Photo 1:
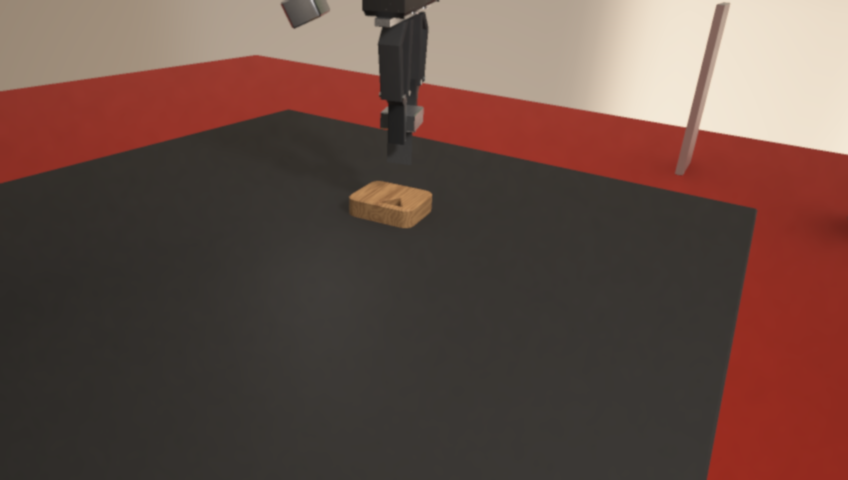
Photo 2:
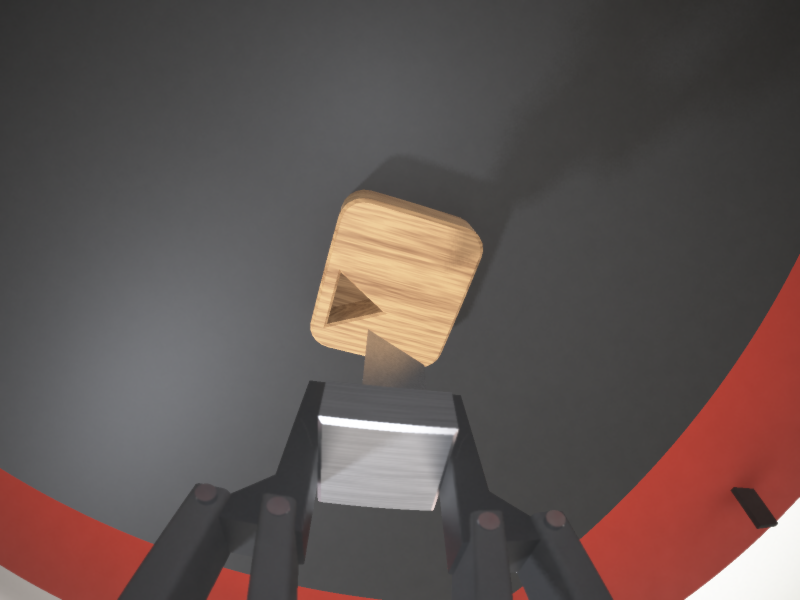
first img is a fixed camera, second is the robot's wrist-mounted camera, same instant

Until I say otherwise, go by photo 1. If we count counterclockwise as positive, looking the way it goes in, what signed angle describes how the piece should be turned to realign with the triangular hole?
-10°

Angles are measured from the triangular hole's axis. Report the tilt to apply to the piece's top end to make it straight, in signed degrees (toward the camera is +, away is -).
-3°

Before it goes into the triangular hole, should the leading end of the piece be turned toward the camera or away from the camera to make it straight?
toward

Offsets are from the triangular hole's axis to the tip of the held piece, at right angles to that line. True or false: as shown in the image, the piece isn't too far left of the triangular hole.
True

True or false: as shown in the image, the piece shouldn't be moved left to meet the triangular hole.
False

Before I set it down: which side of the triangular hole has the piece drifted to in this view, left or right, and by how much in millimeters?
Right, 5 millimeters

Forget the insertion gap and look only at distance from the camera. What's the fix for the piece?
Move it toward the camera.

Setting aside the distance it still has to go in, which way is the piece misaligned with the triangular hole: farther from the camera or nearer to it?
Farther
